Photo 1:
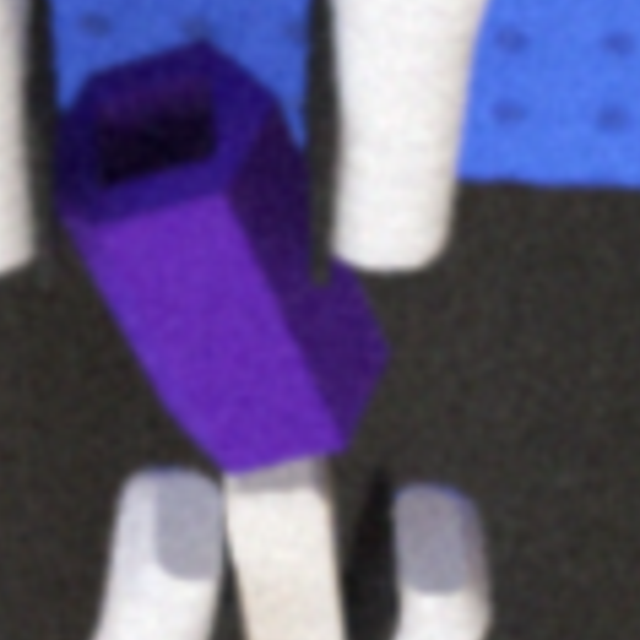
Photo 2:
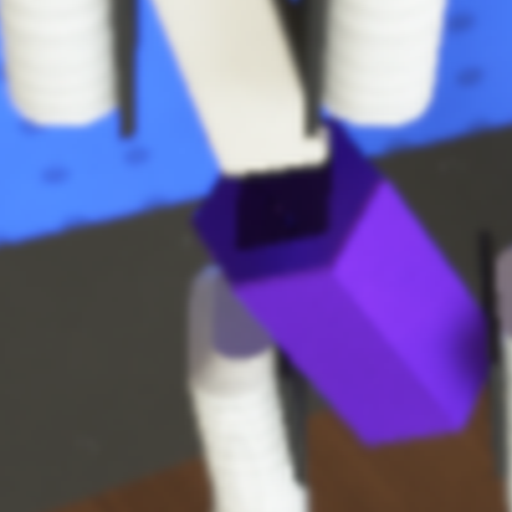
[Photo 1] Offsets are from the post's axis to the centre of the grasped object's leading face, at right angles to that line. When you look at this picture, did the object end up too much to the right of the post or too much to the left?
right

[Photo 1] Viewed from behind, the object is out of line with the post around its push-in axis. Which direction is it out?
Counterclockwise

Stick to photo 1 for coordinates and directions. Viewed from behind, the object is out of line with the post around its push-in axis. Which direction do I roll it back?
Clockwise

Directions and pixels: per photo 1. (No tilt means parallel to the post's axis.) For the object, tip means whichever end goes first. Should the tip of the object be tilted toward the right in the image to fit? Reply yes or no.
no

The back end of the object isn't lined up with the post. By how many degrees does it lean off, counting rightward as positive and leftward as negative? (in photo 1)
-12°

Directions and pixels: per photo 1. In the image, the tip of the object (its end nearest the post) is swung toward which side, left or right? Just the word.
right
